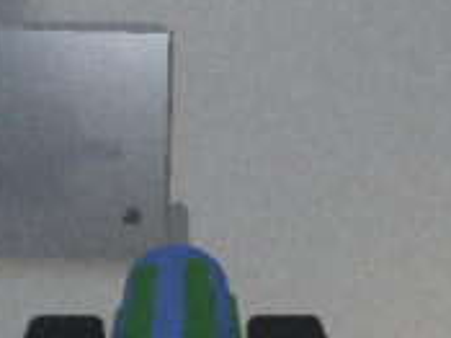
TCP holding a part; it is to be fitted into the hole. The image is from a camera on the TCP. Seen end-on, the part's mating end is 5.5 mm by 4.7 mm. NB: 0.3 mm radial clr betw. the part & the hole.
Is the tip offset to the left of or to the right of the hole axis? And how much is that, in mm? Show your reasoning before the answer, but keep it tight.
Tip at [177, 211], hole at [131, 216]
Gap along the axis ≈ 37.1 mm
Pushed straight in, it lands at [179, 203]
Its miss has a component of 47.8 px to the right
Scale that way ≈ 3.46 px/mm
Offset = 47.8 / 3.46 = 13.8 mm
Answer: right, 13.8 mm
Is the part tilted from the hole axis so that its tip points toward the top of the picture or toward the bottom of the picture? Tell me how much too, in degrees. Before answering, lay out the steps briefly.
Tip at [177, 211]
50 mm back along its center line: [176, 315]
If it were straight, that would be at [174, 229]
The difference has a component of 87.7 px toward the bottom of the picture
At about 5.9 px/mm, that's 87.7 / 5.9 = 14.9 mm
Its rear end leans asin(14.9 / 50) = 17° that way, so its tip points toward the top of the picture
Answer: up, 17 degrees
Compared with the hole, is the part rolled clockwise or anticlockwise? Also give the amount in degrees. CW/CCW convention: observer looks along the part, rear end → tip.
Hard to tell from this view: somewhere between 19 degrees clockwise and 13 degrees anticlockwise. A closer look or another angle would help.
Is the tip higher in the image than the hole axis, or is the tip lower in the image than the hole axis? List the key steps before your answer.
Tip at [177, 211], hole at [131, 216]
Gap along the axis ≈ 37.1 mm
Pushed straight in, it lands at [179, 203]
Its miss has a component of 13.7 px toward the top of the picture
Scale that way ≈ 3.46 px/mm
Offset = 13.7 / 3.46 = 4.0 mm
Answer: higher
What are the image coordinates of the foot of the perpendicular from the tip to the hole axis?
[119, 227]
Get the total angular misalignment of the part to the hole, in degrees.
17 degrees
